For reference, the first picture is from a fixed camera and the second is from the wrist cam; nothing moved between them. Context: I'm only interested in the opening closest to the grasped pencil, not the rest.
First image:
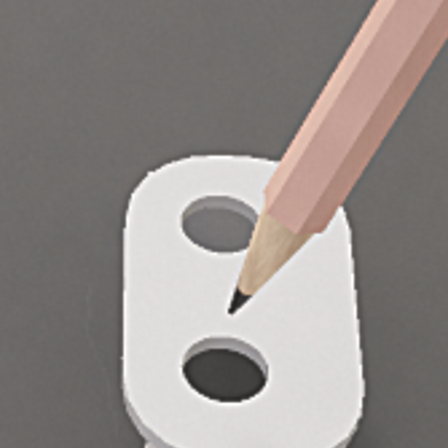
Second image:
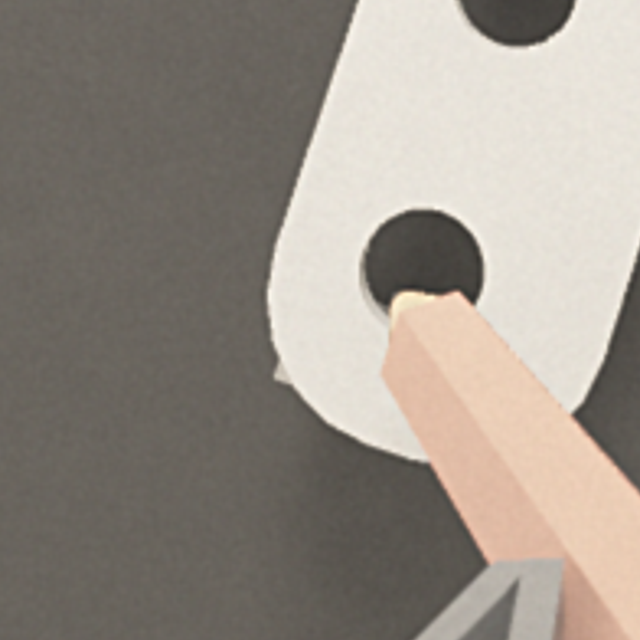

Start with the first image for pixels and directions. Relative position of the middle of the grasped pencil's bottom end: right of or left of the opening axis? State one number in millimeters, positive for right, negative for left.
-0.5

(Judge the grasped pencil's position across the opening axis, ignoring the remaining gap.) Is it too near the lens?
No

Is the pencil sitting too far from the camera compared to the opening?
Yes

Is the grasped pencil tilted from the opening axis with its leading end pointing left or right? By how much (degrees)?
18° left

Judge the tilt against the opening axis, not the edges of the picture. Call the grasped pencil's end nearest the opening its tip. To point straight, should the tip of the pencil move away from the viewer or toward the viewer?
away

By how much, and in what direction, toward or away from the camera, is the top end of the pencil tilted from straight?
10° away from the camera
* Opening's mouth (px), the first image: x=225, y=368
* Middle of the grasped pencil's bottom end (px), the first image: x=230, y=312
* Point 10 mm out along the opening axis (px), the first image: x=232, y=322
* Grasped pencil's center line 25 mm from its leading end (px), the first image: x=311, y=182
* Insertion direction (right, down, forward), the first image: [-0.03, 0.74, 0.67]
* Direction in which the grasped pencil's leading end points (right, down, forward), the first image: [-0.37, 0.75, 0.55]
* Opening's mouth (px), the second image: x=421, y=272
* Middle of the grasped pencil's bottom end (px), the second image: x=398, y=296
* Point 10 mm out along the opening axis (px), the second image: x=402, y=300
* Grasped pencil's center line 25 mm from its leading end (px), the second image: x=453, y=371
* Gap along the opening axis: 11.3 mm
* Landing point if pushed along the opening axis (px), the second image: x=420, y=265
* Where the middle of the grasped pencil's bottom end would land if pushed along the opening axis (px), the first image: x=222, y=365
